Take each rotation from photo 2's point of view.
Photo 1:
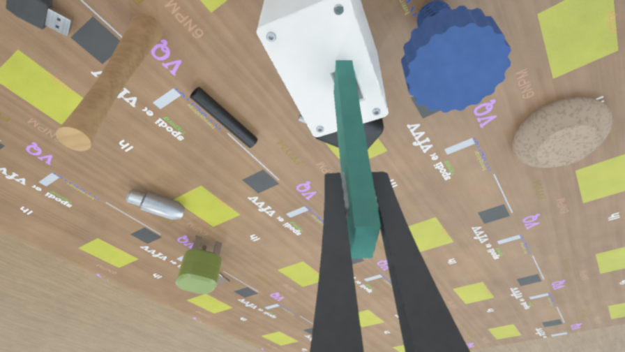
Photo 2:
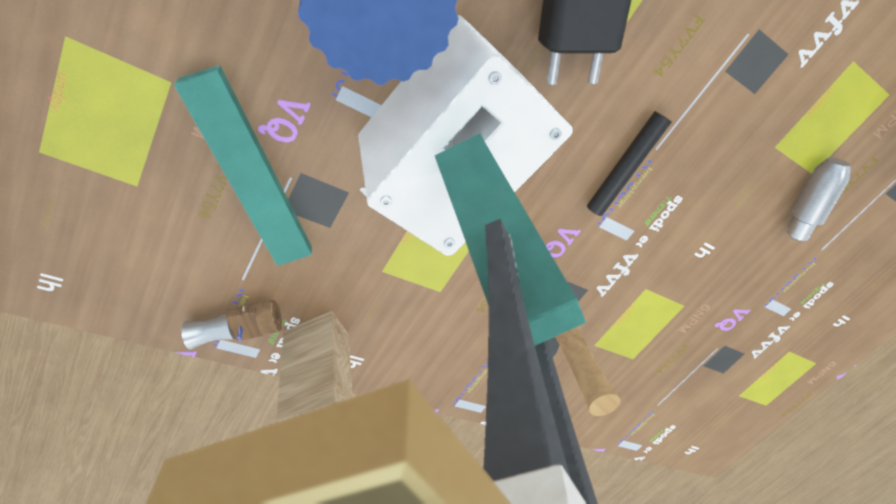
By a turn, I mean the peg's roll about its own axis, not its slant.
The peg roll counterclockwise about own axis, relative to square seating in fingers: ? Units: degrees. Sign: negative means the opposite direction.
-2
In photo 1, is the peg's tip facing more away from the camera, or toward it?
away
